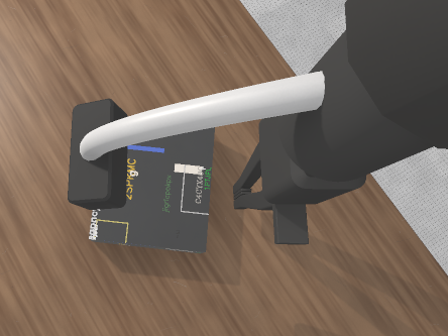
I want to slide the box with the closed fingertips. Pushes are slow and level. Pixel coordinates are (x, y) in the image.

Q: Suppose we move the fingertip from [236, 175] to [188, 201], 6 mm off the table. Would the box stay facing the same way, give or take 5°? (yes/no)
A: no
